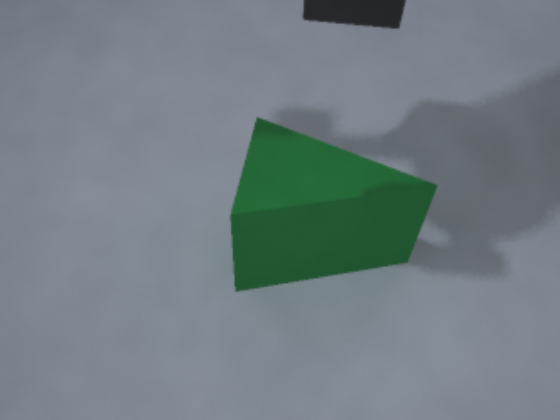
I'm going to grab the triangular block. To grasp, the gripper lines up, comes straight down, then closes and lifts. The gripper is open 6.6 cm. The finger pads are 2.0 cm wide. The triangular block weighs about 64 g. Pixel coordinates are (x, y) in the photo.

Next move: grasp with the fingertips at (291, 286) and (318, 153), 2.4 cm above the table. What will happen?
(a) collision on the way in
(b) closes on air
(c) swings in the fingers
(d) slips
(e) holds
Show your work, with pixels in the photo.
Way in: clear.
The fingers overlap it by 2.0 cm from their tips.
Width at the pads: 3.8 cm
Once gripped, the pads press on it about 20° from head-on.
Weight: about 64 g
Center of mass: (303, 212), 0.1 cm horizontally from the middle of where it's gripped
The pads can hold that.
Answer: e
